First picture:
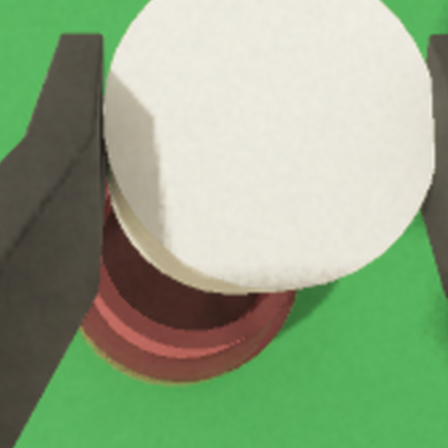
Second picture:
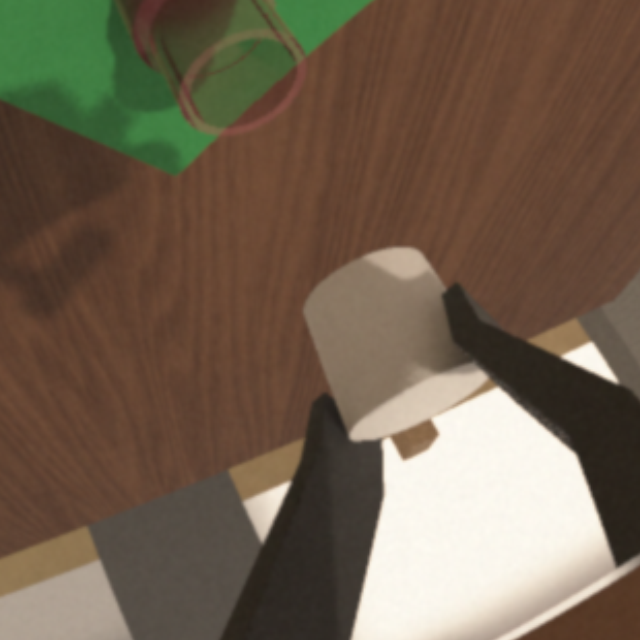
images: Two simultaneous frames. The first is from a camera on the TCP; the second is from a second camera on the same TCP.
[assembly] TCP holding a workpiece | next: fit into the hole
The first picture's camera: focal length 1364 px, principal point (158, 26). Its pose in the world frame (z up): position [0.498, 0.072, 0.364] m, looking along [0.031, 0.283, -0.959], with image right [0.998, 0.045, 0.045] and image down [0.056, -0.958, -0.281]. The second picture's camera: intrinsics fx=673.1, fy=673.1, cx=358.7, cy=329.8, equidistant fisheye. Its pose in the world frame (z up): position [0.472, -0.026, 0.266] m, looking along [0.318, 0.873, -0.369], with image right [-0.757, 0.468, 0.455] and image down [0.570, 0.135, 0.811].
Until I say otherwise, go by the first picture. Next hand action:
Tilt the workpiece's rear end 3° left, pivoting on its leading end. Move the workpiece 1.0 mm right and 2.2 mm toward the top of the picture. Then slide it straight in.
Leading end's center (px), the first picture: (229, 169)
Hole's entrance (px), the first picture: (193, 234)
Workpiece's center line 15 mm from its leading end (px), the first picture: (249, 144)
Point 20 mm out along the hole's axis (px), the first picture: (202, 217)
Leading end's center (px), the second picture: (364, 287)
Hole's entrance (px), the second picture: (244, 84)
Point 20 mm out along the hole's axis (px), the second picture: (271, 131)
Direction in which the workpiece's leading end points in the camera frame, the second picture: [-0.41, -0.84, 0.35]
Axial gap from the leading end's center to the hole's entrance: 73.6 mm
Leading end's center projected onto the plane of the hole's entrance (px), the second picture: (241, 79)
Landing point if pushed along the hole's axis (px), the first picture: (188, 247)
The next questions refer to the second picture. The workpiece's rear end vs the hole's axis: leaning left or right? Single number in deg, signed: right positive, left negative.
-3
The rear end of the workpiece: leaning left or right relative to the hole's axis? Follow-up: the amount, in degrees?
3° left
